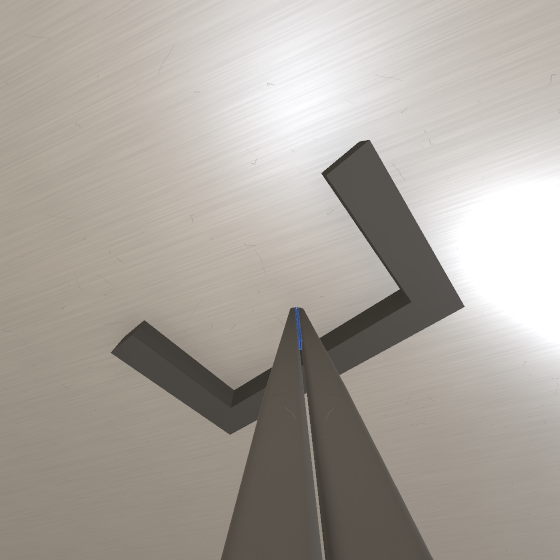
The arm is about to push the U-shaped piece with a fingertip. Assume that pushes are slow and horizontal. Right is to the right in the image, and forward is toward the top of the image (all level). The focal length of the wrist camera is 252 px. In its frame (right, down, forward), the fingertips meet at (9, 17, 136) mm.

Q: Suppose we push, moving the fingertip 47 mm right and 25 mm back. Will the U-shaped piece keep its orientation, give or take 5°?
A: No

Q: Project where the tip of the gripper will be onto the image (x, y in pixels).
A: (376, 346)

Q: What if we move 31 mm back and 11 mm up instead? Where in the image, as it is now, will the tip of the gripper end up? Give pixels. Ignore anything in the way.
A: (296, 369)

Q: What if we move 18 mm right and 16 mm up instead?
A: (336, 330)

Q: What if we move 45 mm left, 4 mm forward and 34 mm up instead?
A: (193, 350)
